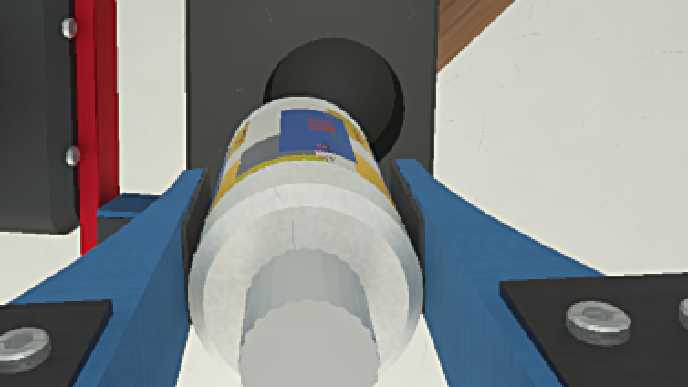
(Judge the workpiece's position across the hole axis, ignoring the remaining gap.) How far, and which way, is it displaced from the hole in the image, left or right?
7 mm left

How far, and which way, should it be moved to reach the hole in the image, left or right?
7 mm right

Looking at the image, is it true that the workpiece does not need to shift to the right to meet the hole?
No

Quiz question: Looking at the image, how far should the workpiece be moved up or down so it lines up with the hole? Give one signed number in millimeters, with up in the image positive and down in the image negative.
+7 mm

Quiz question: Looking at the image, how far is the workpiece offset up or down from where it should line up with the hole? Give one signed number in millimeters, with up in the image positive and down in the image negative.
-7 mm

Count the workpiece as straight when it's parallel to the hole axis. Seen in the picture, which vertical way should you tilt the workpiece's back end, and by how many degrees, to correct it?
Up, 3.9°

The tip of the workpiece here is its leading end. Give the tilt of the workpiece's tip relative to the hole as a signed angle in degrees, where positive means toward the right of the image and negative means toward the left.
-3.4°
